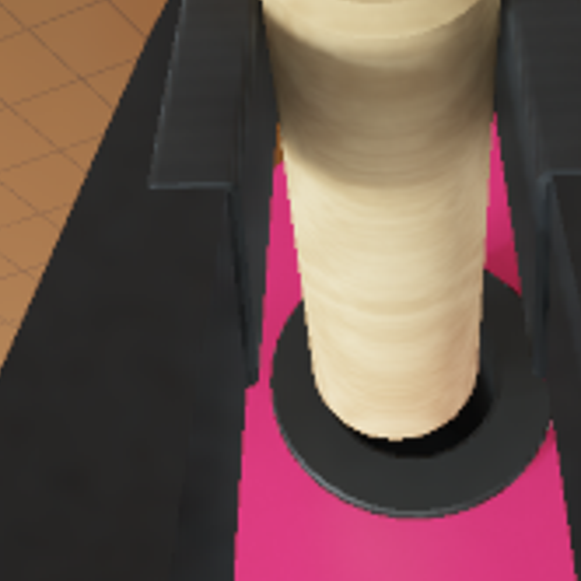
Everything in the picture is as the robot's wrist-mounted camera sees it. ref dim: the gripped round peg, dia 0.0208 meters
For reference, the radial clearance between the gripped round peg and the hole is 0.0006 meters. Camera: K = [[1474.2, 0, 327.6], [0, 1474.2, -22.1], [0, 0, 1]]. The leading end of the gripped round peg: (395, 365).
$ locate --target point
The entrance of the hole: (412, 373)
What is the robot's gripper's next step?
Tilt the gripped round peg's tail end 2.5° further from the camera, pivoting on its leading end. Move the gripped round peg 2 mm to the right and 2 mm further from the camera. Then guide it straight in.
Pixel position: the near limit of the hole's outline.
(415, 453)
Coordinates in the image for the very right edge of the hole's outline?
(496, 371)
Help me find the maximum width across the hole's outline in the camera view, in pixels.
168 px
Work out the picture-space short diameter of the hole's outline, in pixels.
154 px
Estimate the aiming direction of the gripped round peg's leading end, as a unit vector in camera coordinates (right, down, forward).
[0.05, 0.63, 0.77]
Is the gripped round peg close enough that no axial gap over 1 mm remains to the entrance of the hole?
no
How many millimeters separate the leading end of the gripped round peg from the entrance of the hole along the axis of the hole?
6 mm
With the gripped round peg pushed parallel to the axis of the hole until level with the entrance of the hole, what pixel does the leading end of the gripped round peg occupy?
(396, 387)
